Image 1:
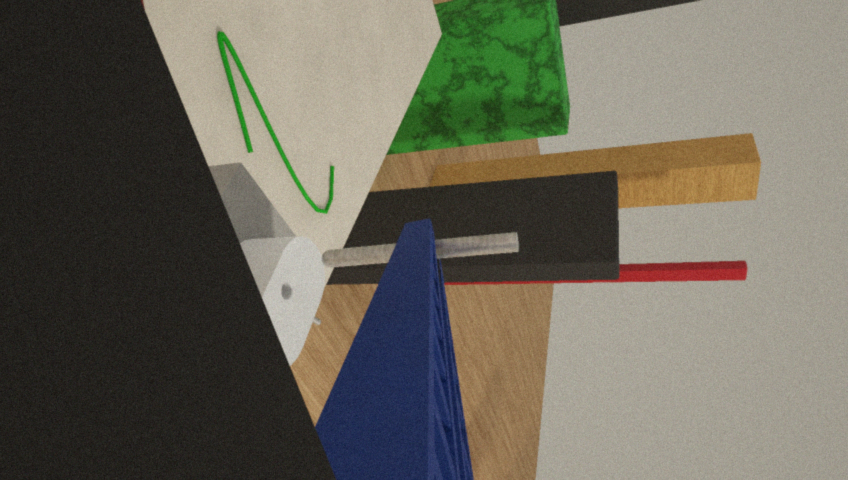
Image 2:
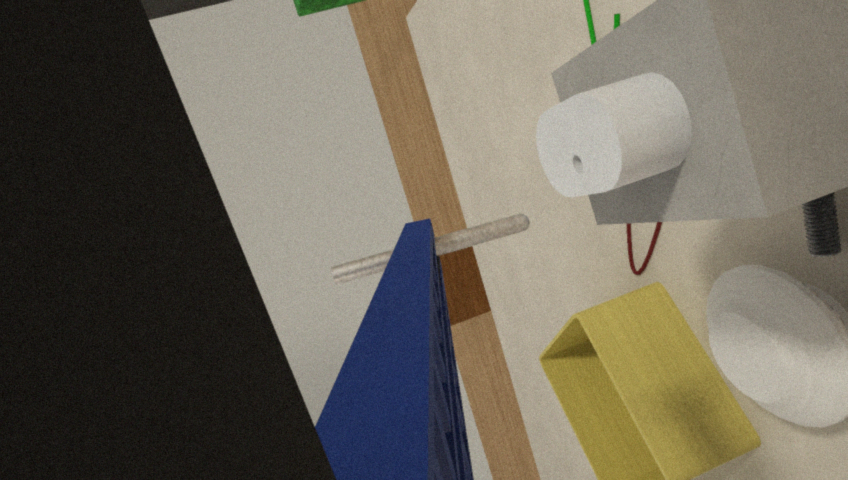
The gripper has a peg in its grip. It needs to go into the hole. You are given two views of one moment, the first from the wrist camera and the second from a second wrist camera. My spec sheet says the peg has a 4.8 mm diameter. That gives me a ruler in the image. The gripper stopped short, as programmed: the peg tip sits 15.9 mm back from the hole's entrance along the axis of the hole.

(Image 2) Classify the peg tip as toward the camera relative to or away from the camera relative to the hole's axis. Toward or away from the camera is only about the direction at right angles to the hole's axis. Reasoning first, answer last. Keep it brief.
Image 2: tip at (529, 220), hole at (577, 164)
Image 1: tip at (322, 259), hole at (287, 290)
Let g be the gap along the axis, d the offset away from image 2's camera, and s the offset downward in image 2
s ≈ 9.7 mm
In image 2 it looks 15.8 mm out along the axis: 0.88 g + 0.47 d - 0.02 s = 15.8
In image 1 it looks -8.5 mm across the axis (down is positive): -0.85 d - 0.52 s = -8.5
Solving: g = 16.0 mm, d = 4.1 mm
Answer: away
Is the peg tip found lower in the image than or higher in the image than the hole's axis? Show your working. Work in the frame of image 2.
Tip at (529, 220), hole at (577, 164)
Gap along the axis ≈ 15.9 mm
Pushed straight in, it lands at (581, 201)
Its miss has a component of 36.6 px down in the image
Scale that way ≈ 3.76 px/mm
Offset = 36.6 / 3.76 = 9.7 mm
Answer: lower
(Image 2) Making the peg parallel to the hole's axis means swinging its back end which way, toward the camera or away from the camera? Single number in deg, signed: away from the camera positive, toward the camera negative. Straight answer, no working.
-5
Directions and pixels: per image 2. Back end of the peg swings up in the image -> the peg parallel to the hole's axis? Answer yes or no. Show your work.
Tip at (529, 220)
50 mm back along its center line: (345, 272)
If it were straight, that would be at (348, 283)
The difference has a component of 10.4 px up in the image
At about 3.98 px/mm, that's 10.4 / 3.98 = 2.6 mm
Its back end leans asin(2.6 / 50) = 3° that way, so its tip points down in the image
Answer: no
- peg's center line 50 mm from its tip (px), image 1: (505, 243)
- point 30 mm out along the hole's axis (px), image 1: (379, 289)
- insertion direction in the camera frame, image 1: [-0.93, 0.05, 0.37]
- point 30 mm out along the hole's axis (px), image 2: (472, 199)
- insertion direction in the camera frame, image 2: [0.93, -0.32, 0.19]
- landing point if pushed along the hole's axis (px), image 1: (274, 261)
